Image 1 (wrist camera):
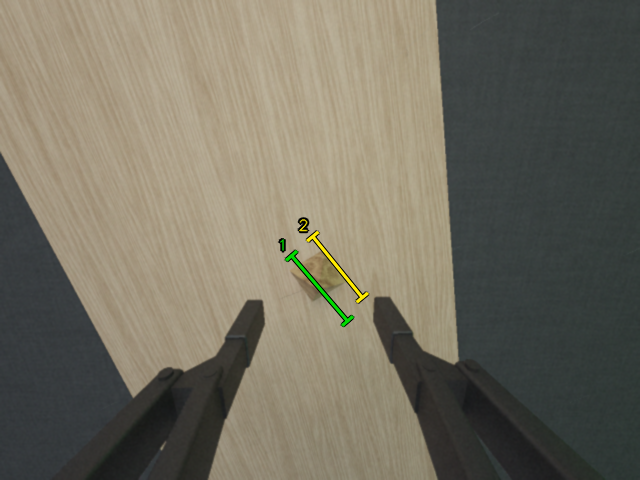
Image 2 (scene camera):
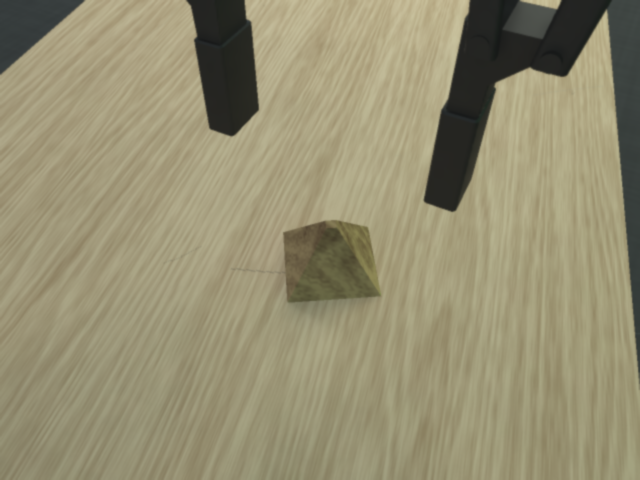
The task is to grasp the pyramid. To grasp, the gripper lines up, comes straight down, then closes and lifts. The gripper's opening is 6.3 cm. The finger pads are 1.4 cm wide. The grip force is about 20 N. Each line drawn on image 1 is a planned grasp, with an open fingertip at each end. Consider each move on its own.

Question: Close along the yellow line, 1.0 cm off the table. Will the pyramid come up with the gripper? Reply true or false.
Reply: false

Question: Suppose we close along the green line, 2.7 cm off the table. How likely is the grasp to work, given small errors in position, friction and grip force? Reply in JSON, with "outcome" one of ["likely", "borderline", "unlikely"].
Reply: {"outcome": "unlikely"}
